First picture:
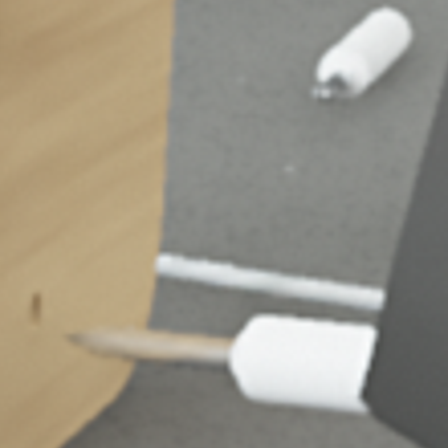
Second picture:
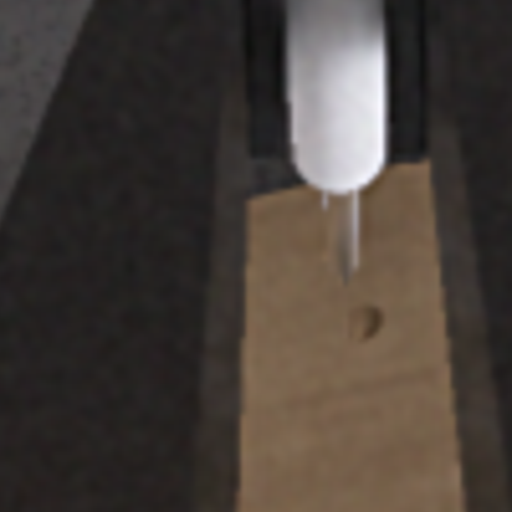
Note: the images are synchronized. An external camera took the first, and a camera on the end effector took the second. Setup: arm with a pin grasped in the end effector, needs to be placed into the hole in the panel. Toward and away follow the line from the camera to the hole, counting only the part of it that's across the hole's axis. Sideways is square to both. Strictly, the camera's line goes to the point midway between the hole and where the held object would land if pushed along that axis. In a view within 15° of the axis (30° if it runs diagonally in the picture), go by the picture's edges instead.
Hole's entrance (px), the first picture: (35, 311)
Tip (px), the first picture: (62, 336)
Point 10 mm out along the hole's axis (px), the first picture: (151, 325)
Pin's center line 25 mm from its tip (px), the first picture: (317, 365)
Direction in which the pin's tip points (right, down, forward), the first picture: [-0.89, -0.12, 0.44]
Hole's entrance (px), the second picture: (363, 322)
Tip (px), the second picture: (343, 285)
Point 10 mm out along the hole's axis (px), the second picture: (321, 251)
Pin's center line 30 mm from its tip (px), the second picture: (336, 69)
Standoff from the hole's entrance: 2.2 mm
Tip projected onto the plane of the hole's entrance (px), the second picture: (352, 300)
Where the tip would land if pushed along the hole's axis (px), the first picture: (37, 333)

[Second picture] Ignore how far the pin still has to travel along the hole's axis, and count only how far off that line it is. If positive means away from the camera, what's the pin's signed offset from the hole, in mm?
+2.3 mm

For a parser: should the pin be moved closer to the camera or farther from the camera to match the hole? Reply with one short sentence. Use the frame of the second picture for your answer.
It should be moved closer to the camera.

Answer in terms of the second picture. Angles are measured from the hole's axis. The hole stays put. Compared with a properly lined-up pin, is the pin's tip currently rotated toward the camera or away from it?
The tip is rotated 13° away from the camera.

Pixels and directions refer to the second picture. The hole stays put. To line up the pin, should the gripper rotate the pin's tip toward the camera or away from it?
Rotate the tip 13° toward the camera.

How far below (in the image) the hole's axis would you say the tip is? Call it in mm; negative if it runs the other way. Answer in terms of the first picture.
1.9

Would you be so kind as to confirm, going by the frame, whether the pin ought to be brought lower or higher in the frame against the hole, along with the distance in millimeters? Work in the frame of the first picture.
Higher, 1.9 mm

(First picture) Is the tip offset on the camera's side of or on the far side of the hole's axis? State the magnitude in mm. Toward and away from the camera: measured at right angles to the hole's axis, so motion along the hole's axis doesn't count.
Far side, 1.4 mm

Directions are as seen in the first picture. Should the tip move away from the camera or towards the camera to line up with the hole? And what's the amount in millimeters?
Towards, 1.4 mm
